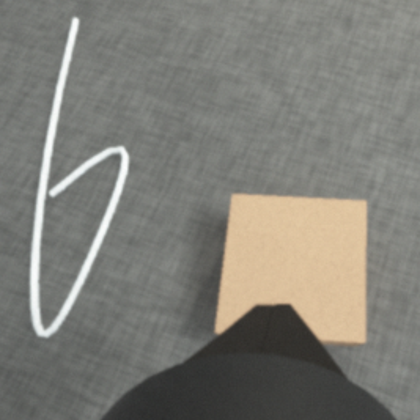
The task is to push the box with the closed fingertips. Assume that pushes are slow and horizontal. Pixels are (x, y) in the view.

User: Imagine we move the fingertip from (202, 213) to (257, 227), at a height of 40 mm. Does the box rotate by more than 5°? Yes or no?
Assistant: Yes
